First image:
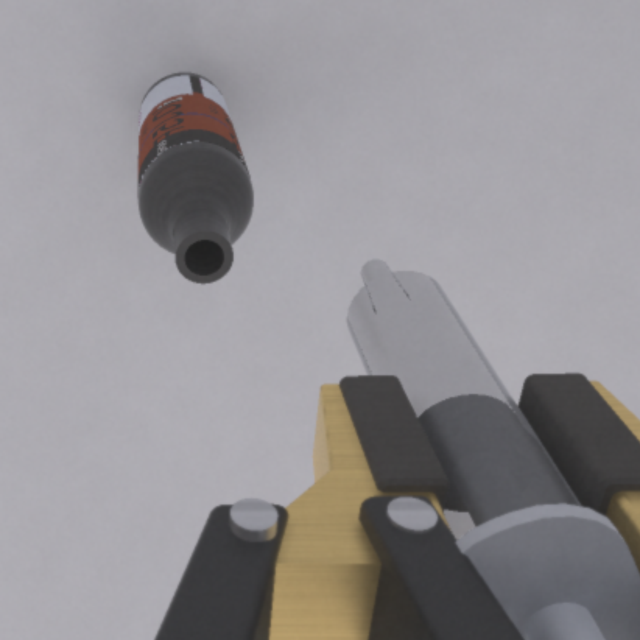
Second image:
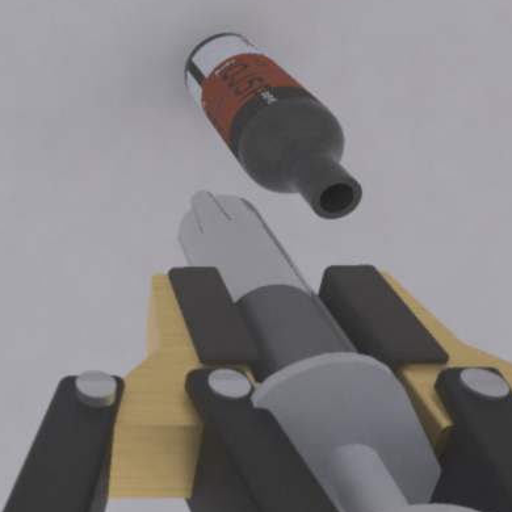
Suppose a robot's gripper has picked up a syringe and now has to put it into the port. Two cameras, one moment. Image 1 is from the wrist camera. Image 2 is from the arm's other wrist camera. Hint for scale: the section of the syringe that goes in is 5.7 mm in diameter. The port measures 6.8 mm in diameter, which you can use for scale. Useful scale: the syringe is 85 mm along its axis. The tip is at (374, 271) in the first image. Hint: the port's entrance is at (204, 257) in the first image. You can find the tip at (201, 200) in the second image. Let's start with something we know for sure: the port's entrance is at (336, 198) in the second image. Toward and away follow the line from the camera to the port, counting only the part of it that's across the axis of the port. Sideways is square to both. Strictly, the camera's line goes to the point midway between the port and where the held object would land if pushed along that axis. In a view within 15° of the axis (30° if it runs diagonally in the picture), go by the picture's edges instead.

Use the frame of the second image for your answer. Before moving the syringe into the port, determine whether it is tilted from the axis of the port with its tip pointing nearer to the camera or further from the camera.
Further
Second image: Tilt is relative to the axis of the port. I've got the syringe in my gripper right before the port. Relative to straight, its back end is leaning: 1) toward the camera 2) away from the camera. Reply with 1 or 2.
1
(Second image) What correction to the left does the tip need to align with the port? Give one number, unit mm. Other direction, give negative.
-21.4
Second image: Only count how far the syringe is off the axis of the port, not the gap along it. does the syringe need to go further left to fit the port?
no
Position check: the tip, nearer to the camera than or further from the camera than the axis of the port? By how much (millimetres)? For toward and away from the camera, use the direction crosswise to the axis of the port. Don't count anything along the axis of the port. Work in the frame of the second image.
Nearer, 18.7 mm
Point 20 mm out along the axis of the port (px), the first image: (213, 314)
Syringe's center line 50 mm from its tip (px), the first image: (482, 478)
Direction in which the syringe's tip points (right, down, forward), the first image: [0.02, -0.54, 0.84]
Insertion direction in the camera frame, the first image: [0.03, -0.50, 0.87]
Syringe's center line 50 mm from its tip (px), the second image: (288, 353)
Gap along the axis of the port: 3.1 mm
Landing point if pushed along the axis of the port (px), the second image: (198, 193)
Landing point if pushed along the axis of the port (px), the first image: (370, 263)
